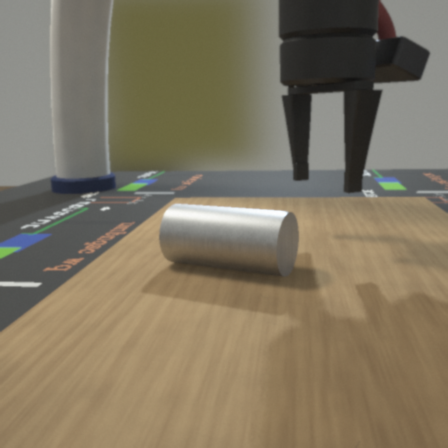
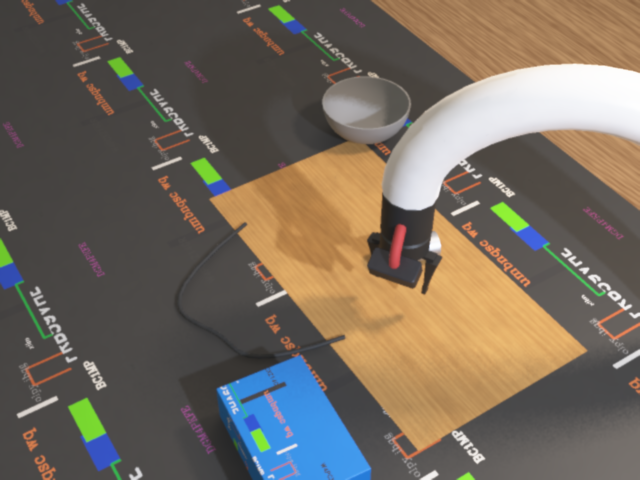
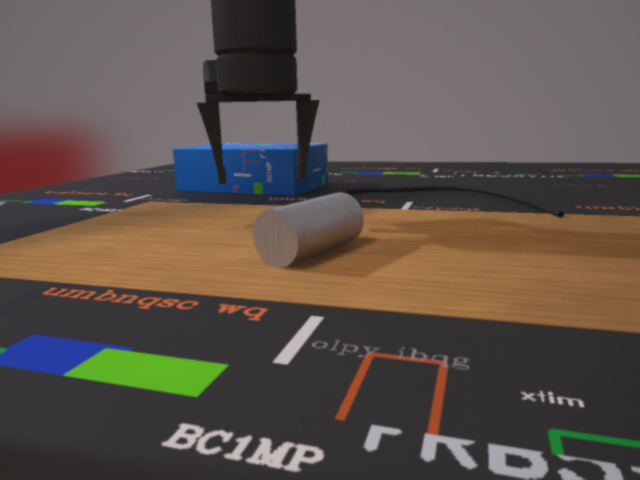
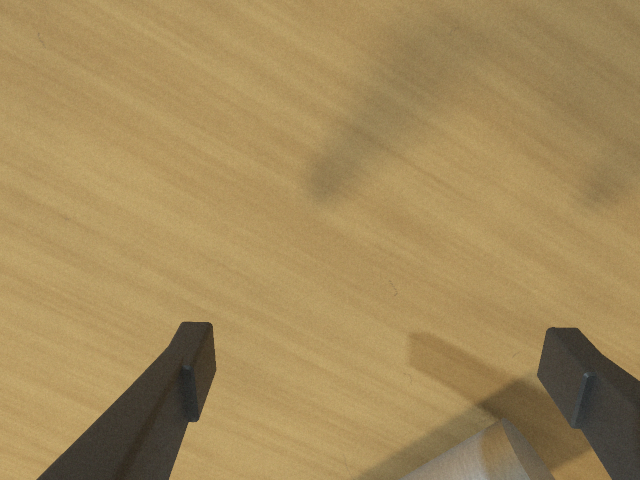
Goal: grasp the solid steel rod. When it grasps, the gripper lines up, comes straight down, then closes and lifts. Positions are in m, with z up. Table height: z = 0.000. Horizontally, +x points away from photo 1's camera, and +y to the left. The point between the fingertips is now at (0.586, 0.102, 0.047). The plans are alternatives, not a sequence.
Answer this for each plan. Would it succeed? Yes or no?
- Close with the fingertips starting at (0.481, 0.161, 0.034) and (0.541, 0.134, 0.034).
No
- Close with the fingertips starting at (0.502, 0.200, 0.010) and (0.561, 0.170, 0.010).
Yes
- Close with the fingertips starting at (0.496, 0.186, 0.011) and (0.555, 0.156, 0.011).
Yes
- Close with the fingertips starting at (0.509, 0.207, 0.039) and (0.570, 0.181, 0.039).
No
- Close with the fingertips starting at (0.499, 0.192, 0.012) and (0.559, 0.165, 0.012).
Yes
